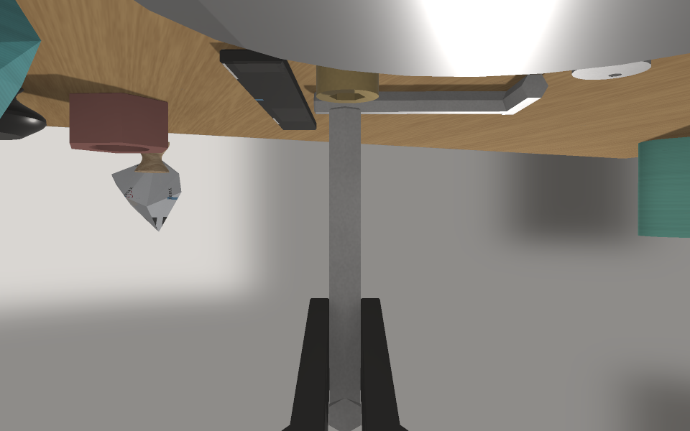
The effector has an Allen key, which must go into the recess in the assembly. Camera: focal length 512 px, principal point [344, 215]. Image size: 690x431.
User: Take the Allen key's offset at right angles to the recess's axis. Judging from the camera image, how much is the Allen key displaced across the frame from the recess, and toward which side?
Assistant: 1 mm toward the left

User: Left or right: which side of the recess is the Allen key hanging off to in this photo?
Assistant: left

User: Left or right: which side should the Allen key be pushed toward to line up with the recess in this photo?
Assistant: right
